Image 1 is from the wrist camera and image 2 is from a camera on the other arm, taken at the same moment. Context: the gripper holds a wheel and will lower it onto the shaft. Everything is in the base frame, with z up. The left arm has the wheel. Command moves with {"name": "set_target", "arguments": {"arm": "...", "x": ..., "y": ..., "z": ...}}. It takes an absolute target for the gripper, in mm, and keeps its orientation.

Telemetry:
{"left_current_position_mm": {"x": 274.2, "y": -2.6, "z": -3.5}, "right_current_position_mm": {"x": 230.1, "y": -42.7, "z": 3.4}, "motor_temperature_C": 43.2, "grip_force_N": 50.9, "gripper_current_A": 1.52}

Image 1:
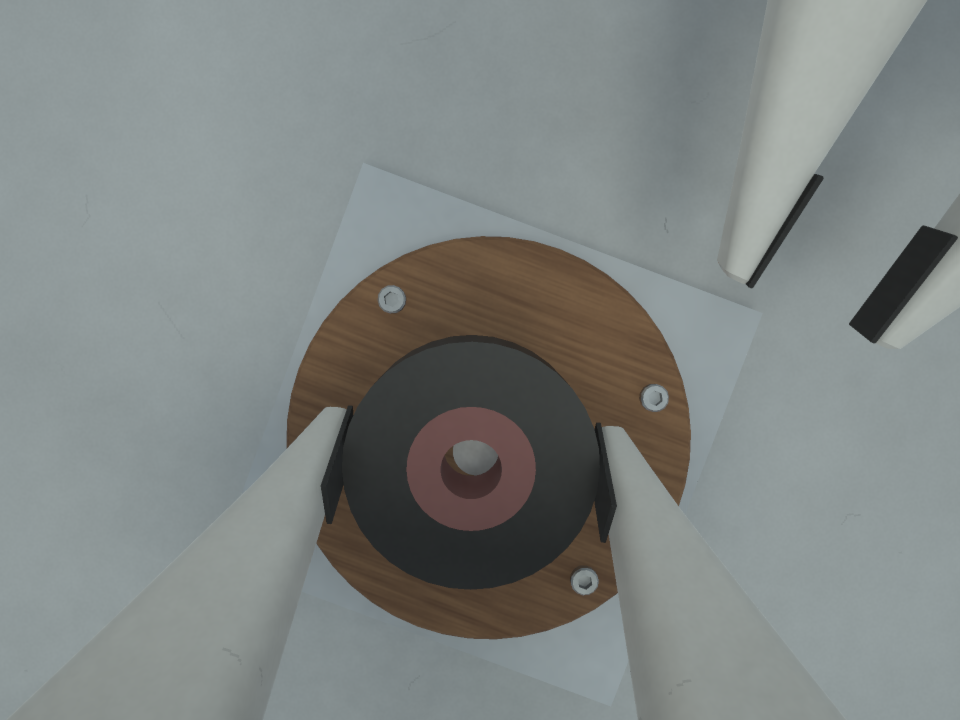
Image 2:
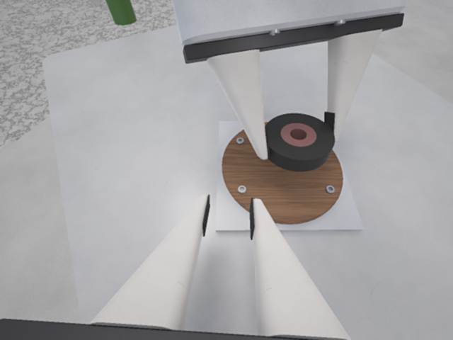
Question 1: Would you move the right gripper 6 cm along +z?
{"name": "set_target", "arguments": {"arm": "right", "x": 230.1, "y": -42.7, "z": 63.4}}
